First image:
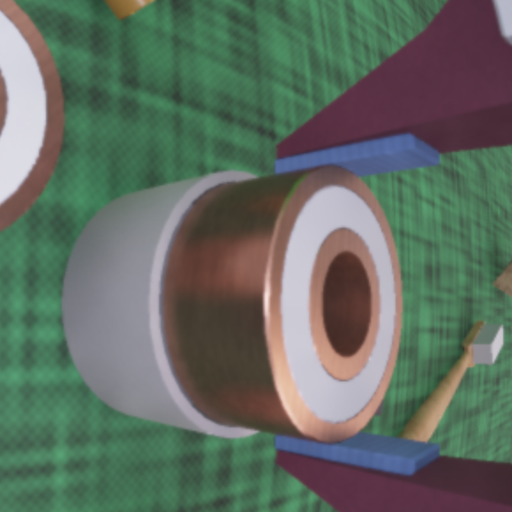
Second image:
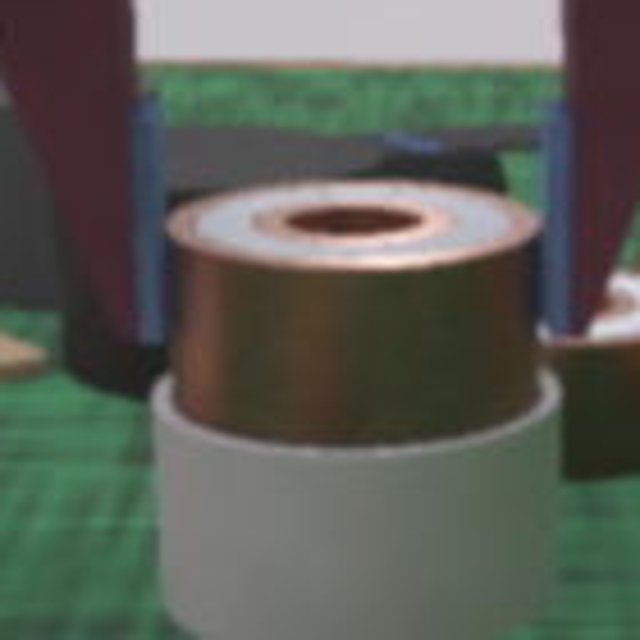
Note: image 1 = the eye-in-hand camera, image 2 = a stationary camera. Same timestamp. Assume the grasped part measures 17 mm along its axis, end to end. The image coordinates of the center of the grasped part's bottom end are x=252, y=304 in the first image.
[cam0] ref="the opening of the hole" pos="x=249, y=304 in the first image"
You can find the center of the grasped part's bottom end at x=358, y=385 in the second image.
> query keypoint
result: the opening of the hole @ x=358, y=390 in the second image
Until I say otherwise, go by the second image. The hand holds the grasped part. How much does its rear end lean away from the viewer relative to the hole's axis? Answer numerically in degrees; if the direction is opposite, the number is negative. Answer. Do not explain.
0
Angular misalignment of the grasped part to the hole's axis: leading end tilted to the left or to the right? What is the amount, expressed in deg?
0 degrees
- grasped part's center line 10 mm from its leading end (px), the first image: x=304, y=304
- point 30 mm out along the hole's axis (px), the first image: x=427, y=304
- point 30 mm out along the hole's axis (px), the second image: x=352, y=103
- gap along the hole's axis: 0.6 mm
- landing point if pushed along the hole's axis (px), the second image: x=358, y=390
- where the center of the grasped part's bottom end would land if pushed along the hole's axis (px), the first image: x=249, y=304
